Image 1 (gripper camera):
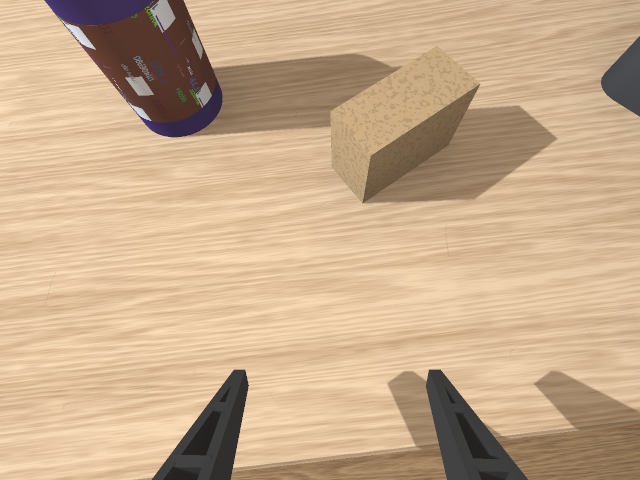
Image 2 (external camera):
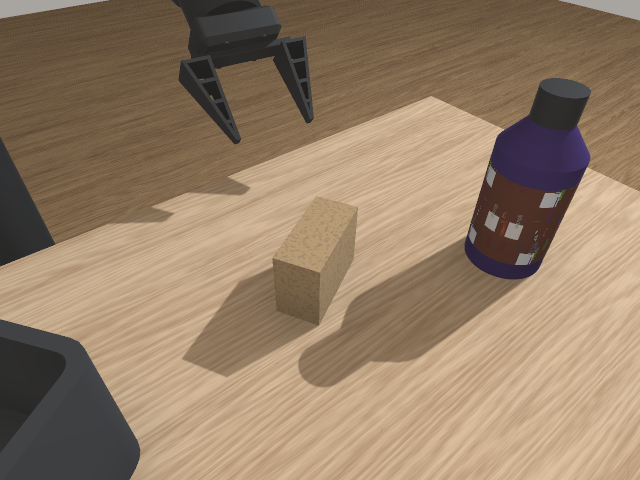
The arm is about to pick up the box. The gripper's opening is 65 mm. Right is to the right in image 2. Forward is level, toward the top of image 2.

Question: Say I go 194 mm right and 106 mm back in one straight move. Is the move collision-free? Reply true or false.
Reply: false
